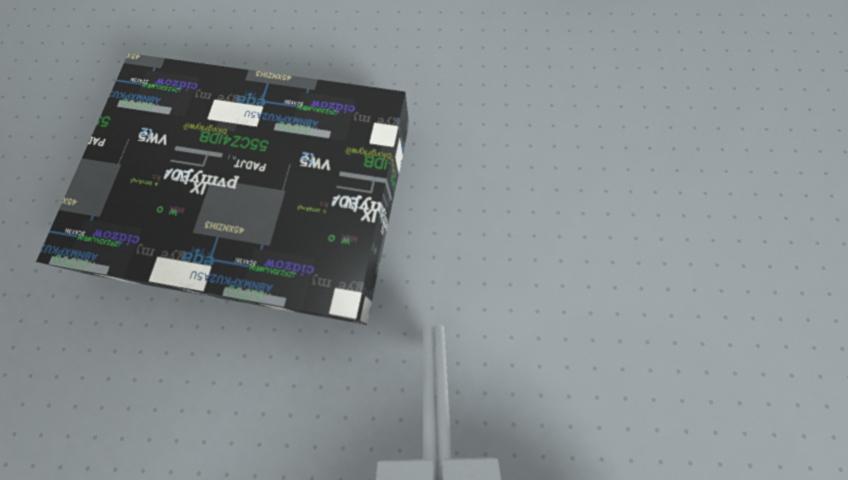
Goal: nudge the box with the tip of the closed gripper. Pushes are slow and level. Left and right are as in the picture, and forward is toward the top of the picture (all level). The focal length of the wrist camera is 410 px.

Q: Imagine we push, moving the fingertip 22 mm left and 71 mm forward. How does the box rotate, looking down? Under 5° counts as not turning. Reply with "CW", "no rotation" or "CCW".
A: CCW

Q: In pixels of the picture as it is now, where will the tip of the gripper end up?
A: (380, 170)

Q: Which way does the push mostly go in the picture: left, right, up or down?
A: up

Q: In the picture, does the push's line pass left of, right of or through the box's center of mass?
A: Right of it
